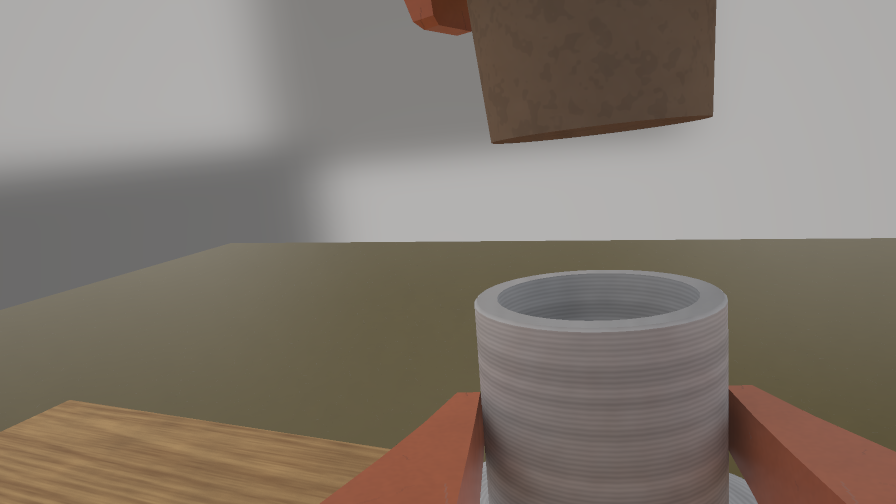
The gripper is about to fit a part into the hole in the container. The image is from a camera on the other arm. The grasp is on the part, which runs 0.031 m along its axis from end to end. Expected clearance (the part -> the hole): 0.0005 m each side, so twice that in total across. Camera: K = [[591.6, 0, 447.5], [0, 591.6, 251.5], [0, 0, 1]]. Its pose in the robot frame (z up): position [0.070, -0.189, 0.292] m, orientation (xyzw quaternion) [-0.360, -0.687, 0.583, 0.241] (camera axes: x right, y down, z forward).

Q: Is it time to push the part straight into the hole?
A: Not yet. Tilt the part's back end 2° right, pivoting on its leading end. Move the part 1 mm left and 13 mm away from the camera. Then guide it straight in.
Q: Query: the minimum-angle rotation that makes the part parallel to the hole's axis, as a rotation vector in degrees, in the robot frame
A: [-2, 0, 0]
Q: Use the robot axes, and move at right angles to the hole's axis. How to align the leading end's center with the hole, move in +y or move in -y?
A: -y
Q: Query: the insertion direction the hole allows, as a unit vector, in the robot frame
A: [0.05, 0.02, -1.00]
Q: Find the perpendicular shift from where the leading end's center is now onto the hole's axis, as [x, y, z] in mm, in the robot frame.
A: [-10.8, -6.3, -0.6]
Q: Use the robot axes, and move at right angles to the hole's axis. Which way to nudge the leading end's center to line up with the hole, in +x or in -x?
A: -x
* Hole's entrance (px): [594, 293]
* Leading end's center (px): [597, 131]
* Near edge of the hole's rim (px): [594, 320]
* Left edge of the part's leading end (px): [492, 143]
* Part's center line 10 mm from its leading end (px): [590, 38]
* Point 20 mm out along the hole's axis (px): [588, 146]
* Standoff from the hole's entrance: 22 mm
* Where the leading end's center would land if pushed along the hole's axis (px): [604, 318]
